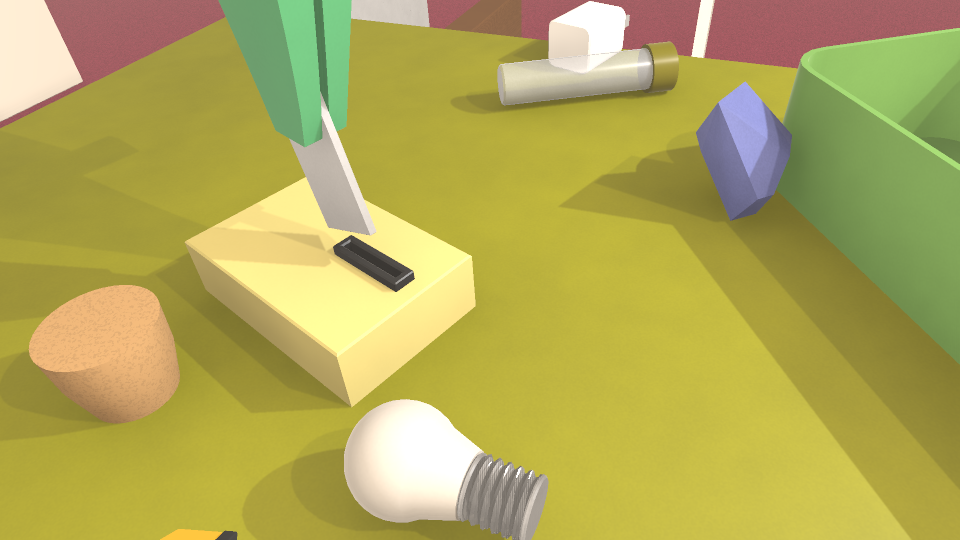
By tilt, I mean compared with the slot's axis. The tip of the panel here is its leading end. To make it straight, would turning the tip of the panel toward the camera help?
No
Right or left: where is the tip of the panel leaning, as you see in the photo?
right
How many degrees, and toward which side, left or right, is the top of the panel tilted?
9 degrees, left
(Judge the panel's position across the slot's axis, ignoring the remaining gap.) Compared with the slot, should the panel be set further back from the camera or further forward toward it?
Further forward
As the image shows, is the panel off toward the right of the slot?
No
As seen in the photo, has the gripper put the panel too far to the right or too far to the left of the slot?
It has put it too far to the left.
